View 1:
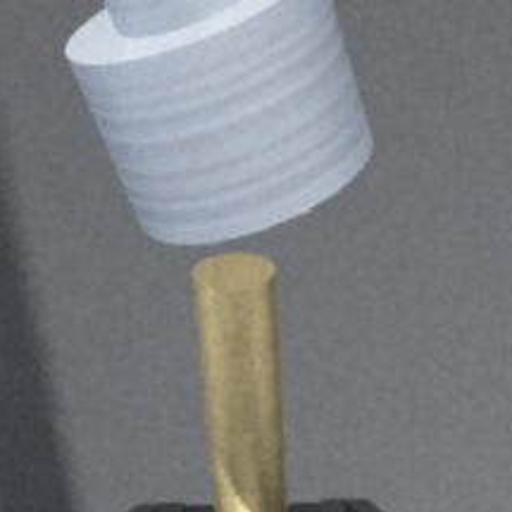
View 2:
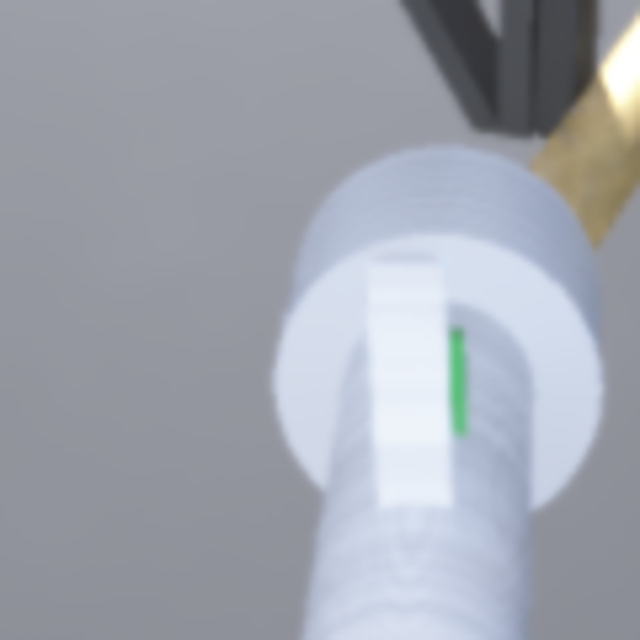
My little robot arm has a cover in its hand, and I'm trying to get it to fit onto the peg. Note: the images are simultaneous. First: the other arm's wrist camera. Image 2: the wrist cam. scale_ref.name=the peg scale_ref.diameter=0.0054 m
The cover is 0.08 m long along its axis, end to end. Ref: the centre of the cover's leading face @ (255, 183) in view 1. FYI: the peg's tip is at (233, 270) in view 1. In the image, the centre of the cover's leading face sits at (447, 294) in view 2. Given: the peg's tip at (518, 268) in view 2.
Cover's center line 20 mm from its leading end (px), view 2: (430, 482)
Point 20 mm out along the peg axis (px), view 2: (390, 447)
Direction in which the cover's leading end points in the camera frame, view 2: [0.02, -0.61, 0.79]
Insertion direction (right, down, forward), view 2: [0.29, -0.60, 0.74]
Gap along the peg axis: 6.1 mm
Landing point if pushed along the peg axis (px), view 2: (484, 244)
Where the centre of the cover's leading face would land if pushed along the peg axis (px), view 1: (261, 276)
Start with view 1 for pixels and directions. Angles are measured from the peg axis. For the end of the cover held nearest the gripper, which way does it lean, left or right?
left
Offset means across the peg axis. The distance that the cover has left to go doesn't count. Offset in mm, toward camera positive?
1.1 mm
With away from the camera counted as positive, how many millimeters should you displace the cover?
1.1 mm
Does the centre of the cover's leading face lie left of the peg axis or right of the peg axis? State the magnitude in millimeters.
Right, 1.8 mm
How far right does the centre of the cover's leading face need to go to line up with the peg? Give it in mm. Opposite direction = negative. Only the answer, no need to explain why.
-1.8
